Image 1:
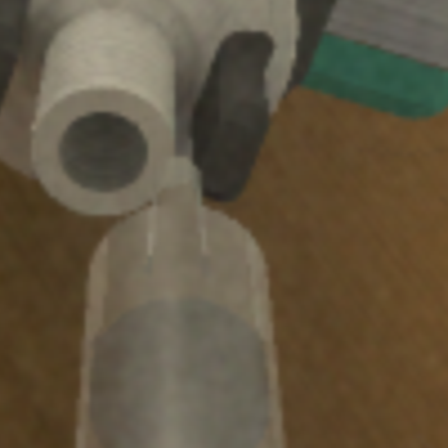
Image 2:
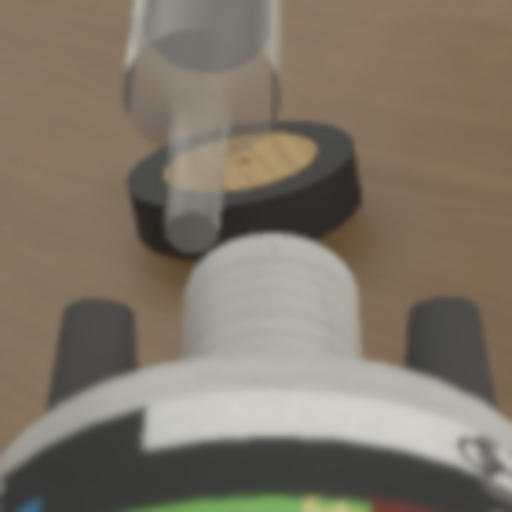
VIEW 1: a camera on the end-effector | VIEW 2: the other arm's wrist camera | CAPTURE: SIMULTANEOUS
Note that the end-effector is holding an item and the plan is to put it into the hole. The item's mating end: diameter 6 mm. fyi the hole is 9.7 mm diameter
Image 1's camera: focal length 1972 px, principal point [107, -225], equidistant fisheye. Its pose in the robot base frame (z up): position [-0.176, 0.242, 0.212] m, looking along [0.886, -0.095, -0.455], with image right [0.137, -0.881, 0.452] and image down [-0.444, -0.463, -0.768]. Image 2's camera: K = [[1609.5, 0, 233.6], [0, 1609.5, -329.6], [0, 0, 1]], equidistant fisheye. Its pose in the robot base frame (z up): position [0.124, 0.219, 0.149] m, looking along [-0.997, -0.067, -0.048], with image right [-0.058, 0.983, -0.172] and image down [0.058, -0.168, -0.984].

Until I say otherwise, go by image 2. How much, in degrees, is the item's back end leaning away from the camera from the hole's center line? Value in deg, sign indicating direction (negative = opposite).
-1
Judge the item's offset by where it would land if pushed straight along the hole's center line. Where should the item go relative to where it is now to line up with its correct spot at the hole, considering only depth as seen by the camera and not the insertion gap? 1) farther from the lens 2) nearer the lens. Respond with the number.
1
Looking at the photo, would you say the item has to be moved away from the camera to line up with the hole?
Yes
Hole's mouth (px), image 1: [103, 152]
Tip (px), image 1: [176, 176]
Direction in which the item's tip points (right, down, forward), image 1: [0.03, -0.23, 0.97]
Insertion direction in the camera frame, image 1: [0.03, -0.26, 0.97]
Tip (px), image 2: [192, 232]
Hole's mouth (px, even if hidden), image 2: [271, 302]
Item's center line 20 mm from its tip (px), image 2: [200, 114]
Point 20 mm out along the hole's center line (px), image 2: [270, 178]
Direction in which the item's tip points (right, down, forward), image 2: [-0.02, 0.31, -0.95]
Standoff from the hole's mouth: 6.7 mm
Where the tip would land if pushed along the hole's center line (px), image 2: [189, 276]
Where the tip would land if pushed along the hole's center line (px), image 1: [176, 149]
